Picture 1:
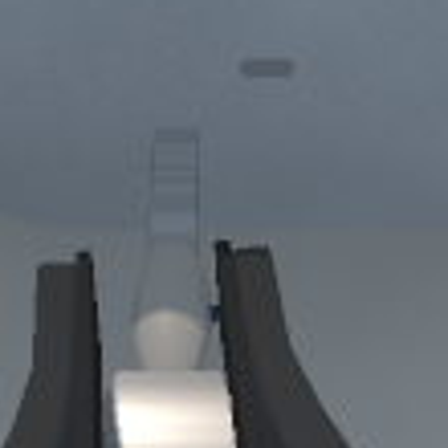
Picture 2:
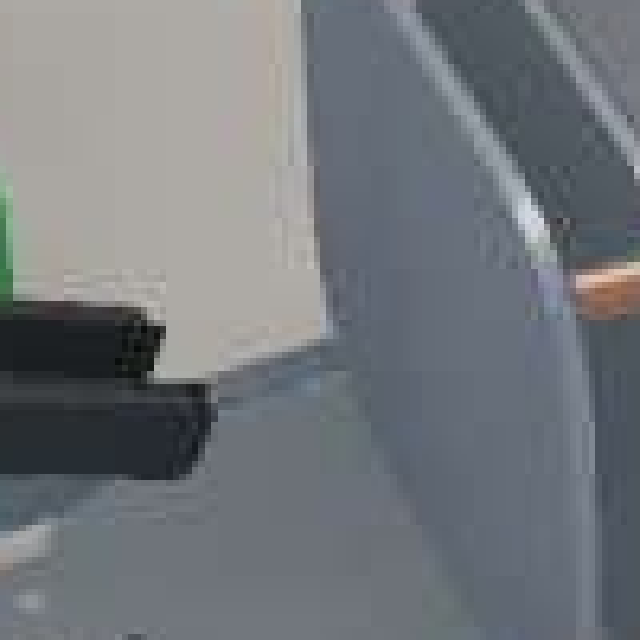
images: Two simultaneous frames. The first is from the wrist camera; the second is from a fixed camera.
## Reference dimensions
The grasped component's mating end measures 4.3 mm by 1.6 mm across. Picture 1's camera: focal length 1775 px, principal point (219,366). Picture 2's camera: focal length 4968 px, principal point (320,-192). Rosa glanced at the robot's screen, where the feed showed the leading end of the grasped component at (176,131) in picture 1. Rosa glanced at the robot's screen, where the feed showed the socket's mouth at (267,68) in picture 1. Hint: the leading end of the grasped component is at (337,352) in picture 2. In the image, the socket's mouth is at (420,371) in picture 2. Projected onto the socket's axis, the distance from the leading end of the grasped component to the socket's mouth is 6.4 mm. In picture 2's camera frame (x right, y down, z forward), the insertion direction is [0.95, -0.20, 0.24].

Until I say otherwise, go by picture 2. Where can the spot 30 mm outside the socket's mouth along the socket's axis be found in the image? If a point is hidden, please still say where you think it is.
(146,438)

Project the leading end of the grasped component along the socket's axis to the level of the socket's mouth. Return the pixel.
(394,338)

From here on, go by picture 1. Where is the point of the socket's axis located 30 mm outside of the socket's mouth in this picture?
(267,325)

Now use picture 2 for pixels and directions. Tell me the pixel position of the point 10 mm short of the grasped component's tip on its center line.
(249,381)

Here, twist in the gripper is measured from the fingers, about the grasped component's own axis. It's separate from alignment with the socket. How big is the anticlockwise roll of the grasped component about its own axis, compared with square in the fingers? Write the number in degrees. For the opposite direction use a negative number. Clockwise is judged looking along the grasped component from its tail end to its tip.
1

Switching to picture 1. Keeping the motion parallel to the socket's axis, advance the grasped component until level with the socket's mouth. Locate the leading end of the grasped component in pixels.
(178,81)

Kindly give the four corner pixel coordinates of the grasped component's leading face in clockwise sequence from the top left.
(152,126), (199,126), (199,136), (153,137)

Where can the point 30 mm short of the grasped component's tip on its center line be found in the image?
(169,419)

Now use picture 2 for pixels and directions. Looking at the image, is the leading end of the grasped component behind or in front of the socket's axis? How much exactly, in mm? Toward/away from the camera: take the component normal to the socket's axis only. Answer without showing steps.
Behind, 7.6 mm

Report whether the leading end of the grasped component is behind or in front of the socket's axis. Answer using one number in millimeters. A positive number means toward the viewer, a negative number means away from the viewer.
-7.6

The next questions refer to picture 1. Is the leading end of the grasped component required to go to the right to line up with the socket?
Yes

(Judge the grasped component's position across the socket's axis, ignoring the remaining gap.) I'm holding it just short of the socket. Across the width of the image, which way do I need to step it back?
To the right.
